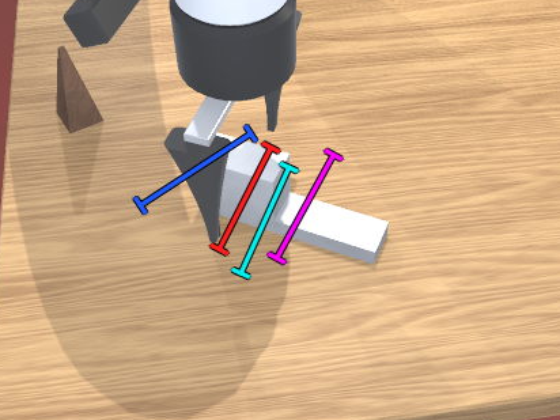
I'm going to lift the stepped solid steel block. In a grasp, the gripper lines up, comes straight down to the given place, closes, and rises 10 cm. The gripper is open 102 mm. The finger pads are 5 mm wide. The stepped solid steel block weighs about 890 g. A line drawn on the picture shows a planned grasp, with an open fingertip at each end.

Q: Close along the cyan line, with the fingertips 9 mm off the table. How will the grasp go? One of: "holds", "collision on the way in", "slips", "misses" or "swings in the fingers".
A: holds
